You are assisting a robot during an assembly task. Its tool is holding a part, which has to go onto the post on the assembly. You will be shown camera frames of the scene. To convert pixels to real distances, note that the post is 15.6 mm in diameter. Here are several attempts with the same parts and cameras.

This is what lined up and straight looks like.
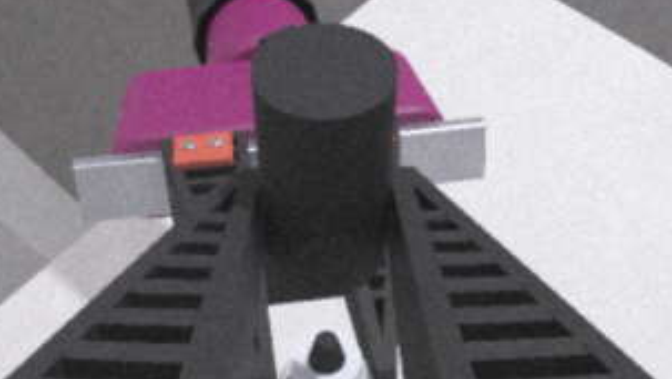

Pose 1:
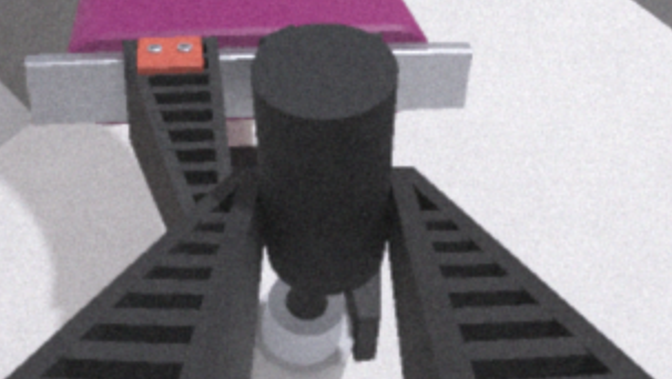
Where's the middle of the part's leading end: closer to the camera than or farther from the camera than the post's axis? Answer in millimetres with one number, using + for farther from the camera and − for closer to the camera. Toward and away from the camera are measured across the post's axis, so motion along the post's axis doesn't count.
2.3

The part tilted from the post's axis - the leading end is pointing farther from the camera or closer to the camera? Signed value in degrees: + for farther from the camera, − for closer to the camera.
-5

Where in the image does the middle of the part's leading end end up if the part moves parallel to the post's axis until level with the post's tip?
(320, 272)
